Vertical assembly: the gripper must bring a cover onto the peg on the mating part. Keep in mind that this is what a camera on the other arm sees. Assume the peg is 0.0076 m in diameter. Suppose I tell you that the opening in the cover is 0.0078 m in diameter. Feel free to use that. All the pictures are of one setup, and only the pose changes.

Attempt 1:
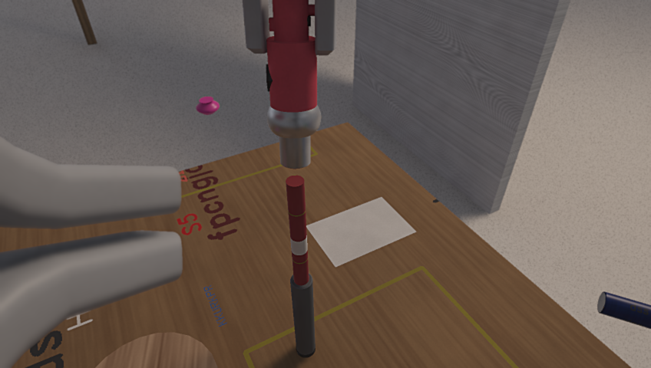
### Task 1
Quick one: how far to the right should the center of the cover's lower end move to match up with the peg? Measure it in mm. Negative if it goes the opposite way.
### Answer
-1

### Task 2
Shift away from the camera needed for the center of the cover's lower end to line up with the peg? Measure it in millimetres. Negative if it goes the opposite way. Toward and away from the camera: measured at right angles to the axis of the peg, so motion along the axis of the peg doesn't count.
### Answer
2
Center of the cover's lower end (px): (295, 162)
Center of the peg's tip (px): (294, 180)

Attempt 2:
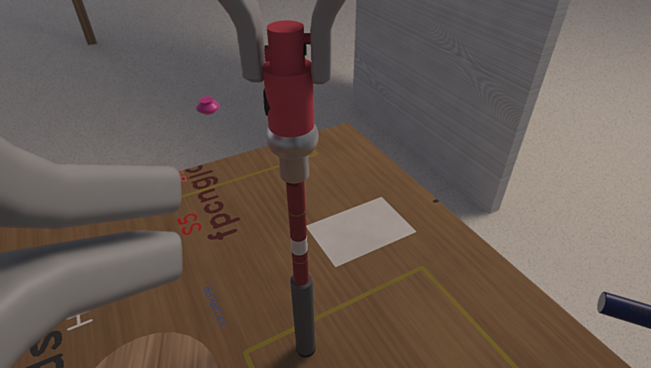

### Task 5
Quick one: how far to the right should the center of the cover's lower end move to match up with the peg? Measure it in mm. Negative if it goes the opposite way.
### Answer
0

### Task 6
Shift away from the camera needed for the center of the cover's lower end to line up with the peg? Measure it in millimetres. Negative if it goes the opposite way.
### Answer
0
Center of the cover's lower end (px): (294, 174)
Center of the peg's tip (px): (294, 180)
